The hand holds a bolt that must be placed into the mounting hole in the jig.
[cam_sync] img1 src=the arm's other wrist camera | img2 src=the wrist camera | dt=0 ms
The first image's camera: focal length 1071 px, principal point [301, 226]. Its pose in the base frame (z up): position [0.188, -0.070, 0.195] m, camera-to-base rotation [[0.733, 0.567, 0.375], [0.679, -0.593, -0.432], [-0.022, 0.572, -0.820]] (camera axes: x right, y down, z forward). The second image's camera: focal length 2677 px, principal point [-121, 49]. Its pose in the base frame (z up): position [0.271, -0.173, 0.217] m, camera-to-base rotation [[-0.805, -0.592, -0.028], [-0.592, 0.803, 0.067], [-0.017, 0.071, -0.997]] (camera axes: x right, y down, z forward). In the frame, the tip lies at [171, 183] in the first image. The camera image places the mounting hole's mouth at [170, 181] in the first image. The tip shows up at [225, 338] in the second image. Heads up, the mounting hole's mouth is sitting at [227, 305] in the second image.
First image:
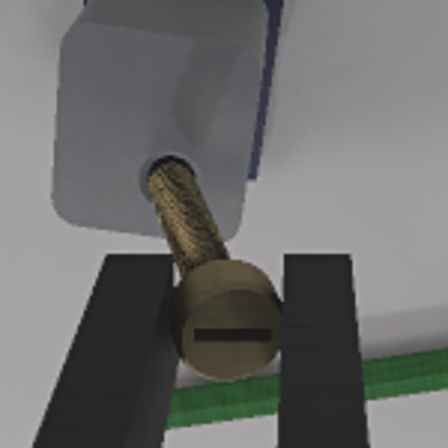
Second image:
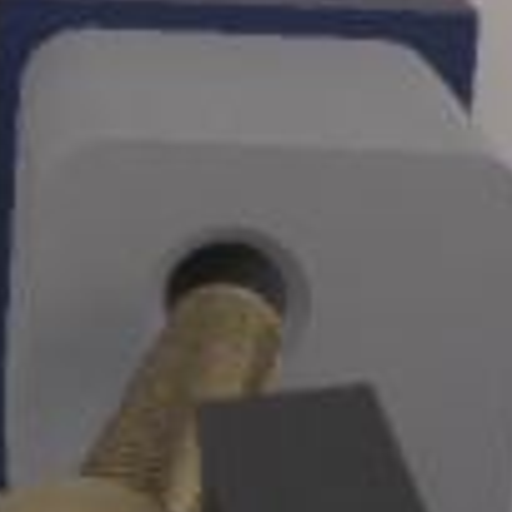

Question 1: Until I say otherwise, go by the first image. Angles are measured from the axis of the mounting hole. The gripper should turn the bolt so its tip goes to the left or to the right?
So the tip goes to the right.

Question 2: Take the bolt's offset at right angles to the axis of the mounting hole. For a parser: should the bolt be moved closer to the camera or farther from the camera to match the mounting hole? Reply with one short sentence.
It should be moved farther from the camera.
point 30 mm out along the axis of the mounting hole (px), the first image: [148, 264]
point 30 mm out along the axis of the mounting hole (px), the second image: [283, 469]
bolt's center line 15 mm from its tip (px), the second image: [183, 421]
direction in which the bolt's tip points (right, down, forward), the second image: [0.29, -0.23, 0.93]
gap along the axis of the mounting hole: 4 mm
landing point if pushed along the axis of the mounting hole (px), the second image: [220, 322]
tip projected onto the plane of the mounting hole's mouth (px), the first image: [173, 175]
